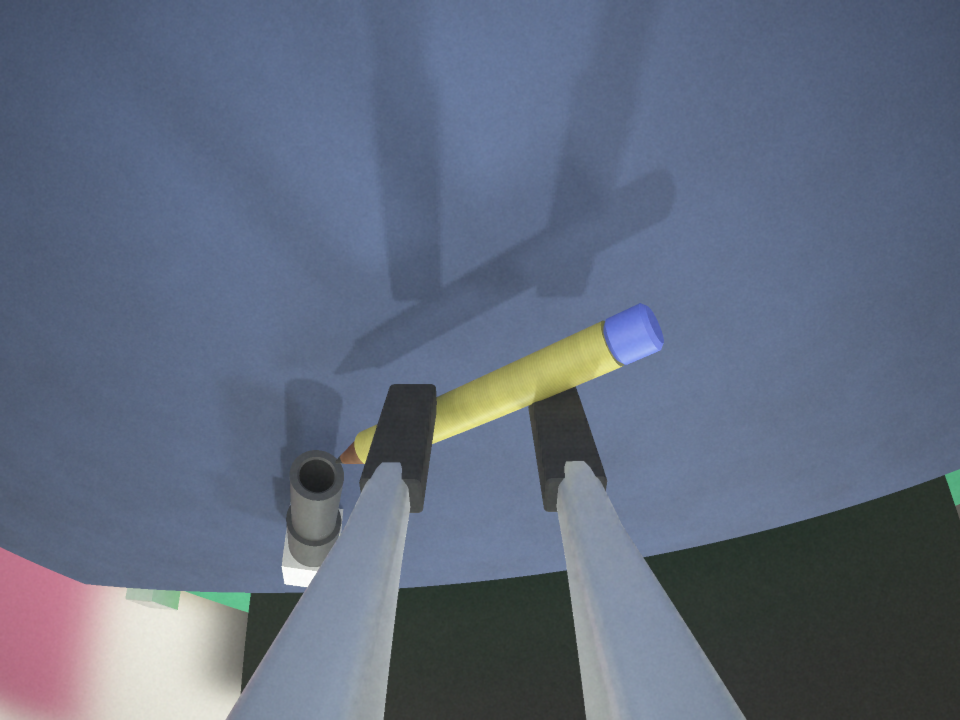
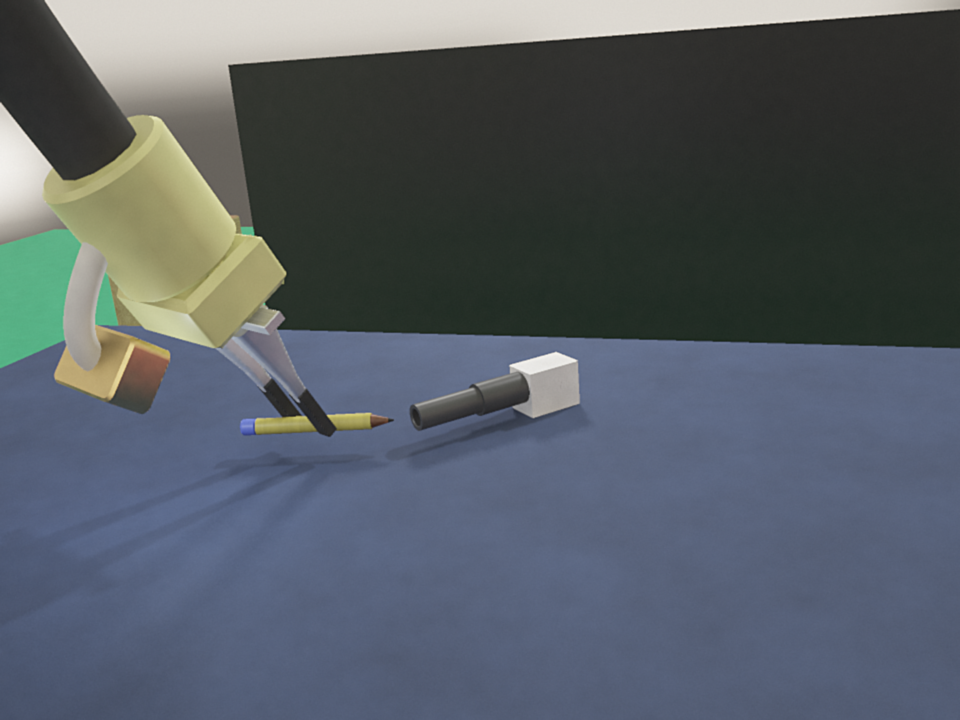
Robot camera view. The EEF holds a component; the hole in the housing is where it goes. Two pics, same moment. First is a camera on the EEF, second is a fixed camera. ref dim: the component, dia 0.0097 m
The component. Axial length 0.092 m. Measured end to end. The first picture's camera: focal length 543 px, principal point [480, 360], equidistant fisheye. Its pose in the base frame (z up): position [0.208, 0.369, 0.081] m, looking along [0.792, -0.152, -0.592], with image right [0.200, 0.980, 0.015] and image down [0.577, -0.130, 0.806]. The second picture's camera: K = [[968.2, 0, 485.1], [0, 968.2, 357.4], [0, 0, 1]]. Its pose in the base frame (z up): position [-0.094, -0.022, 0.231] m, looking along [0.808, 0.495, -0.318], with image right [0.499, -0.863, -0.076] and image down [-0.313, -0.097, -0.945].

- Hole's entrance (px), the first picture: [316, 474]
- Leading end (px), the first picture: [336, 461]
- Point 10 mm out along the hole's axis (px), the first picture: [318, 460]
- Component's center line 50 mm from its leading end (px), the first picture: [479, 401]
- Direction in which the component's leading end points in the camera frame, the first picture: [-0.79, 0.38, 0.49]
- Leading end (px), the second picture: [394, 420]
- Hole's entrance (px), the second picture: [415, 417]
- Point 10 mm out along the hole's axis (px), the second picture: [400, 422]
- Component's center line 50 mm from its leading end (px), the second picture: [311, 424]
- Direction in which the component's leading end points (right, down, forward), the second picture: [1.00, -0.05, -0.08]
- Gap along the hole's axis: 11.8 mm
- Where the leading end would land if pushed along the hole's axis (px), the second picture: [411, 414]
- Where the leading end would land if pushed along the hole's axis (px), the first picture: [334, 478]
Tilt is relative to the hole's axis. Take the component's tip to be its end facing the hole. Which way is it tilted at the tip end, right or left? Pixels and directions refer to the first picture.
left
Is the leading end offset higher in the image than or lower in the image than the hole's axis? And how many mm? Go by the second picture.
Higher, 2.3 mm
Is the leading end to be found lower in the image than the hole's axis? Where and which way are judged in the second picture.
No
